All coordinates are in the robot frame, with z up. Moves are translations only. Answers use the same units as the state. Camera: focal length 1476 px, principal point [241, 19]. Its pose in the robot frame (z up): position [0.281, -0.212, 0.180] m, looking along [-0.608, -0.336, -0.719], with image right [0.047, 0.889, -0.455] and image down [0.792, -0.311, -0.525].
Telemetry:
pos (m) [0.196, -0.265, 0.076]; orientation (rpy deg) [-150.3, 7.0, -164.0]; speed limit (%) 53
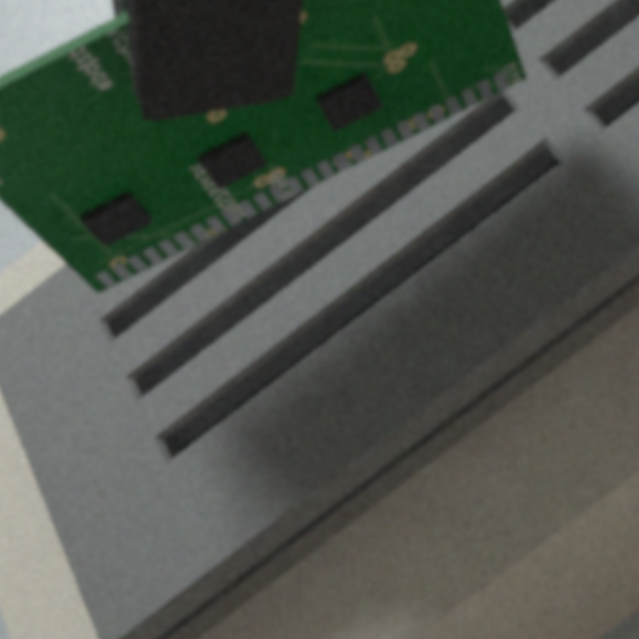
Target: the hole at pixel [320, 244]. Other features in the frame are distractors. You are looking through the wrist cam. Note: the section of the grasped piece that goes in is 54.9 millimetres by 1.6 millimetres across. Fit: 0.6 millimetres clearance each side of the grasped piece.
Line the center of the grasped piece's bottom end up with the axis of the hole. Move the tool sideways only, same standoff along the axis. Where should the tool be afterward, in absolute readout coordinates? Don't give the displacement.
[0.198, -0.268, 0.076]
